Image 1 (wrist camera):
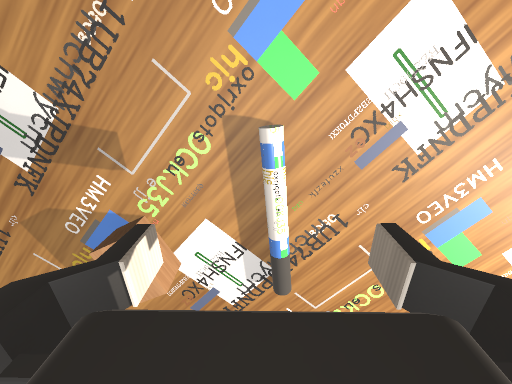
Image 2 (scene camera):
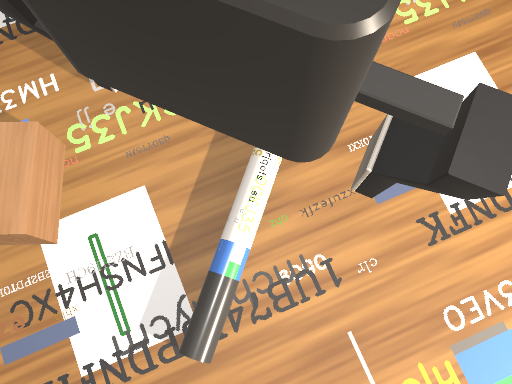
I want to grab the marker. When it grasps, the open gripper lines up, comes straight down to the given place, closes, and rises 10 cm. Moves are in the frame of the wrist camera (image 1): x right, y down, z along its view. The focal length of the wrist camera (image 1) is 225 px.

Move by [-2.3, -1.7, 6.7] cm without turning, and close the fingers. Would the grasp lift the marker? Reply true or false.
true

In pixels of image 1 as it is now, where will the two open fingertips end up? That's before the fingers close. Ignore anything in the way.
[167, 201] and [294, 200]

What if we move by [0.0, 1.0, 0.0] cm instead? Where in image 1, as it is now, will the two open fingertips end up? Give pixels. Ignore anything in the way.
[159, 264] and [371, 265]
